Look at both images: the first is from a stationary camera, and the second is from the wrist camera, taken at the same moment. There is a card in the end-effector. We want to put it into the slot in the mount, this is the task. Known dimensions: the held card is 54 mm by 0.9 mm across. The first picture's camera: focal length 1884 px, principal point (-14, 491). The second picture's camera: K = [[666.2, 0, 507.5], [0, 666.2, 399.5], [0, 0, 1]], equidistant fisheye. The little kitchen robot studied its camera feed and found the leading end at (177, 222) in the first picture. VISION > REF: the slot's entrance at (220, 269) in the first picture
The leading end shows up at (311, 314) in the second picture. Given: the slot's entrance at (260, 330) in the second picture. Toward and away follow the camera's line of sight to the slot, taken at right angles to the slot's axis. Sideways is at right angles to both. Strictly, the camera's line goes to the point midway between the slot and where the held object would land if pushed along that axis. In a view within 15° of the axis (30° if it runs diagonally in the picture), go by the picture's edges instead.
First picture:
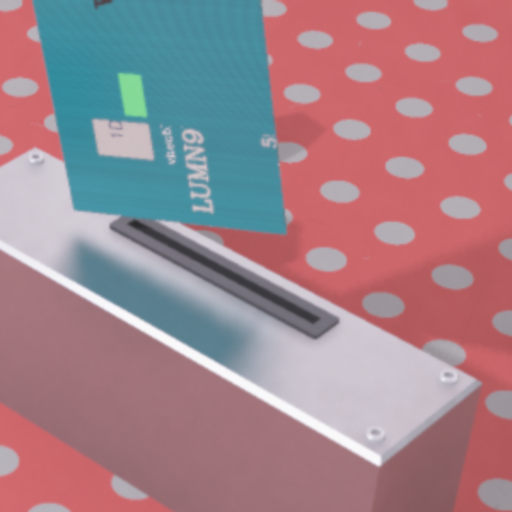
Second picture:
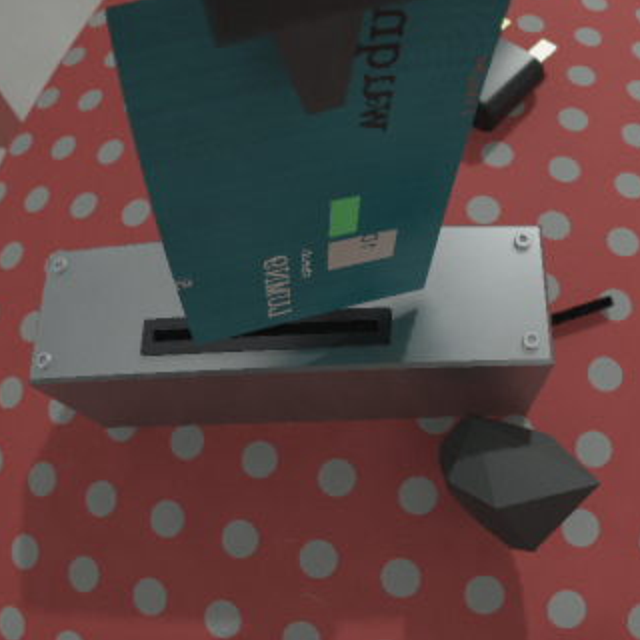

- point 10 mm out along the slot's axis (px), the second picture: (250, 313)

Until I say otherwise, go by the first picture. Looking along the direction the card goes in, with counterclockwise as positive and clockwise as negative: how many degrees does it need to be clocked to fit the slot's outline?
-17.8°

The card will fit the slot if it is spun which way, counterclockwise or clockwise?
clockwise

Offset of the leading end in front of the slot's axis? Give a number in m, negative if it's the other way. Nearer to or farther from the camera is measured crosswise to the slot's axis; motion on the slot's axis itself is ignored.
-0.0078

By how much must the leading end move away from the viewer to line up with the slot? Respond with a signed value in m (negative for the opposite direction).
-0.0078

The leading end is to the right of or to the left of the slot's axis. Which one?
left

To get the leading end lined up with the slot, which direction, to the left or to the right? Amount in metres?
right, 0.0110 m
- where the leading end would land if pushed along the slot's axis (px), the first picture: (175, 246)
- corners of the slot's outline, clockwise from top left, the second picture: (153, 330), (378, 319), (378, 331), (152, 342)
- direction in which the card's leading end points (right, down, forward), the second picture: [-0.25, 0.38, 0.89]
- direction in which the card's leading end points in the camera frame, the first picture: [0.19, 0.73, 0.65]
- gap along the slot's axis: 0.0070 m
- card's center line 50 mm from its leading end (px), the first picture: (148, 31)
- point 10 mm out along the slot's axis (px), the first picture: (224, 234)
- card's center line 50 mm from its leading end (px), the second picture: (313, 161)
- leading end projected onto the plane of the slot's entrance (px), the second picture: (316, 326)

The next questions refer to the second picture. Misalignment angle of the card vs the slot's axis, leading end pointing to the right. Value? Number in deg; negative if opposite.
-11.0

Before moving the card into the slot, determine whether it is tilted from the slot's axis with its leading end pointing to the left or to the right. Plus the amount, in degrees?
left, 11.0°

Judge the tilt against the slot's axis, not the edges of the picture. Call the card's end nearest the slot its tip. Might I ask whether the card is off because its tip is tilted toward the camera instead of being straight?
Yes

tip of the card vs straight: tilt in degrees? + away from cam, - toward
-2.0°
